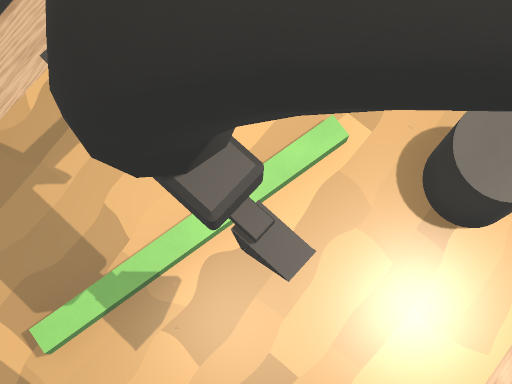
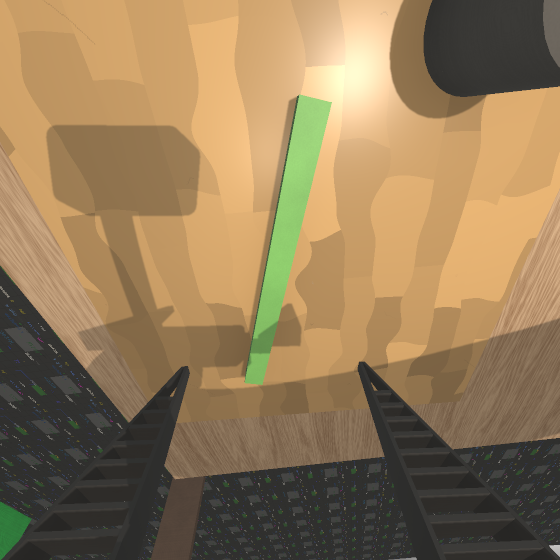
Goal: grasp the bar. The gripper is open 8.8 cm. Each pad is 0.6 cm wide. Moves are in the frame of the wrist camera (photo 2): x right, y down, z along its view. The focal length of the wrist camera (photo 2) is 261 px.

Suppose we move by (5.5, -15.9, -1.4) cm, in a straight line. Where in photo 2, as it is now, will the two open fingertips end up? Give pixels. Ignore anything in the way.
(296, 36) and (482, 38)

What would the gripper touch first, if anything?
The cylinder

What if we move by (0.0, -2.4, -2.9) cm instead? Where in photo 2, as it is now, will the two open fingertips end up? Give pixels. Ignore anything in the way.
(164, 334) and (379, 329)

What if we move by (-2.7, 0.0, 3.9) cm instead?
(169, 349) and (301, 346)
